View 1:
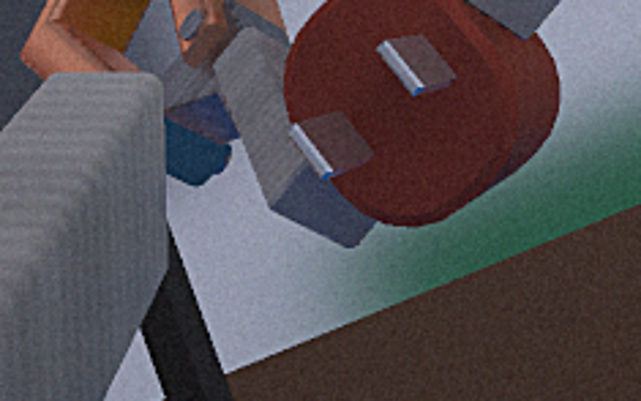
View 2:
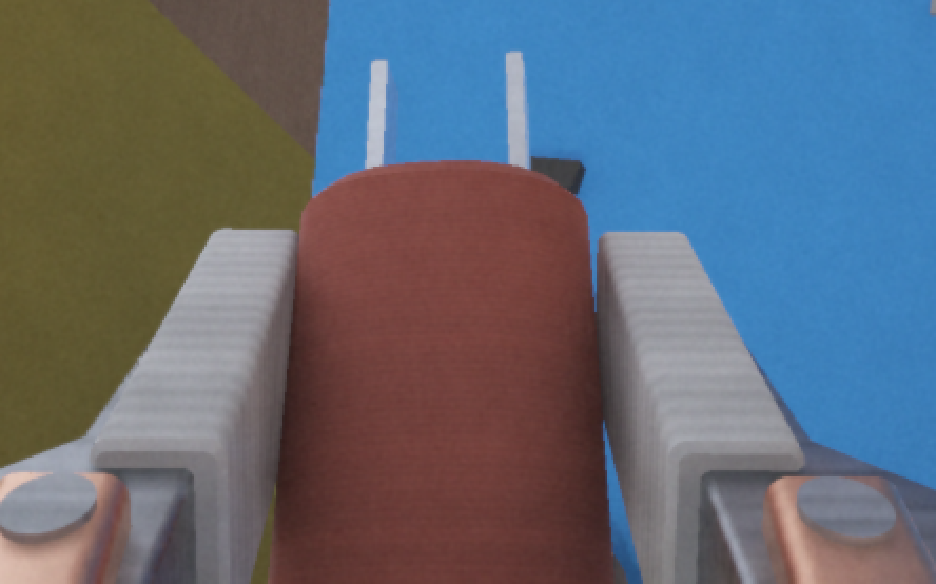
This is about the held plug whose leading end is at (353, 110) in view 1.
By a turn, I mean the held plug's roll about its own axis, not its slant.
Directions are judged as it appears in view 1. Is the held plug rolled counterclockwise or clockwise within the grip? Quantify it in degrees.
clockwise, 8°
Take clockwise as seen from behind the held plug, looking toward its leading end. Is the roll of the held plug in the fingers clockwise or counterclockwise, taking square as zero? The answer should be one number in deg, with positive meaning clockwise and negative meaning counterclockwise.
-8
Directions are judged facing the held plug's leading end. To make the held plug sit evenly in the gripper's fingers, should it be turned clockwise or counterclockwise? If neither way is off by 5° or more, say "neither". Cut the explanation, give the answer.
counterclockwise
